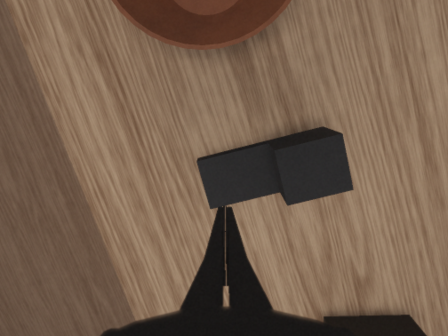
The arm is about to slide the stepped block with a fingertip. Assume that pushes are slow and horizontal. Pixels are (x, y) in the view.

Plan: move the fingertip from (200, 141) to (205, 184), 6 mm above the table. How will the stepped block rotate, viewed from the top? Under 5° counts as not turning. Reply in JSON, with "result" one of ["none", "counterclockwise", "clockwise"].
{"result": "counterclockwise"}
